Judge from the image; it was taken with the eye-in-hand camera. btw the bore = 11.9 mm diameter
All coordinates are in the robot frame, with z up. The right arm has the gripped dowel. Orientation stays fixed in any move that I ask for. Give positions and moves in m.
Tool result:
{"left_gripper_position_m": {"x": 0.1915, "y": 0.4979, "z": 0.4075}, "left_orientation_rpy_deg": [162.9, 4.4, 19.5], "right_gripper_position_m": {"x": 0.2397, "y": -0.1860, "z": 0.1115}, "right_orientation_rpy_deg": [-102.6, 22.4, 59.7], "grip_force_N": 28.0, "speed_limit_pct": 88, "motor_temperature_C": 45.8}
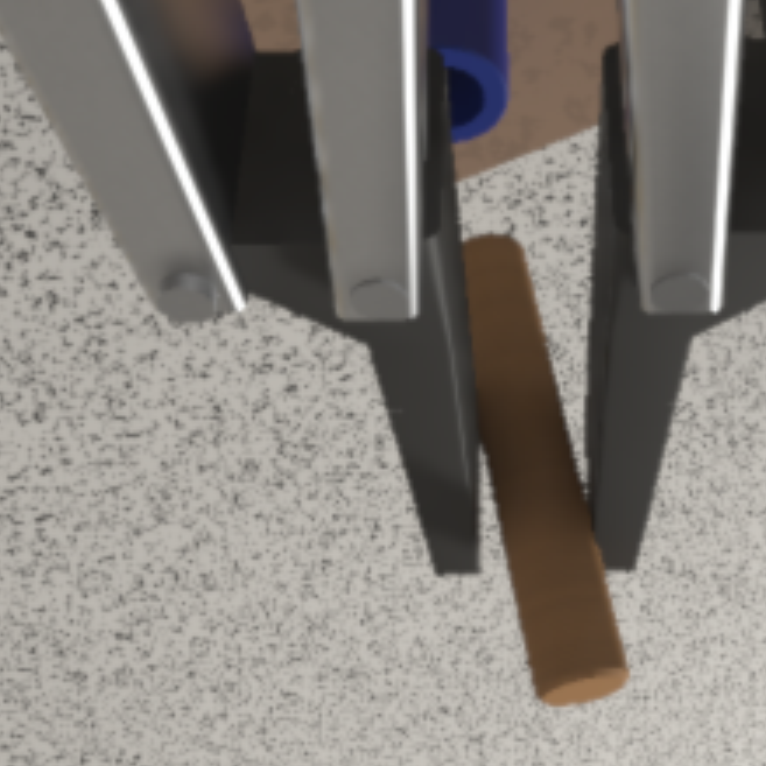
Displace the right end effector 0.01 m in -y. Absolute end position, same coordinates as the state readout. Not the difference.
{"x": 0.2397, "y": -0.1960, "z": 0.1115}

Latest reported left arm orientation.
[162.9, 4.4, 19.5]
